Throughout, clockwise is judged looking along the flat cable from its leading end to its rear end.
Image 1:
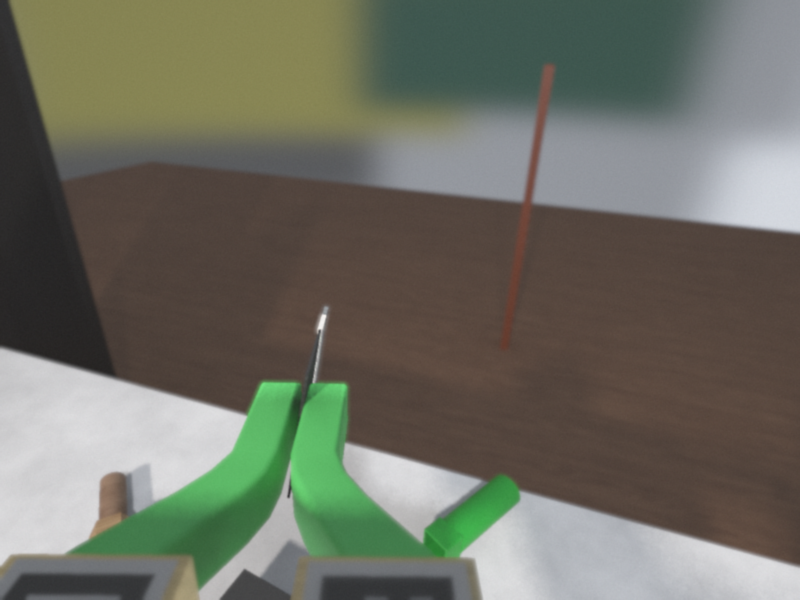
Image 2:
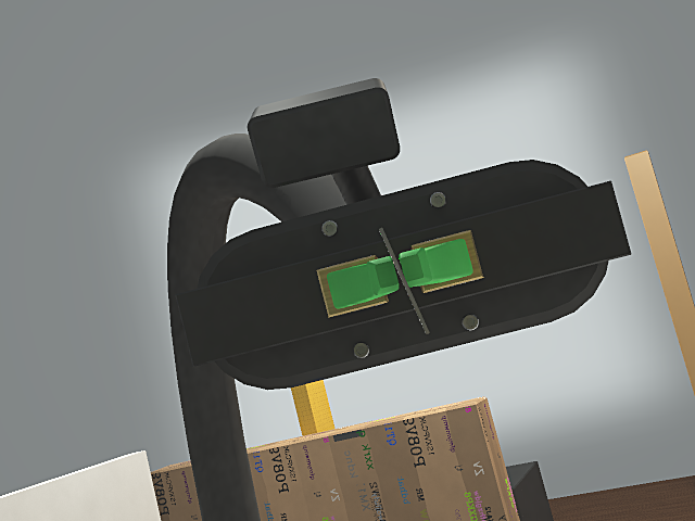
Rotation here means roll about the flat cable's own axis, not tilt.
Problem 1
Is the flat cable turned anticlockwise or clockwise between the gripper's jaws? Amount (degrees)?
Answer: Anticlockwise, 10°
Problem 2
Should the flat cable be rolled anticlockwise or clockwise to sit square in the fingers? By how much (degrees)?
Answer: Clockwise, 10°
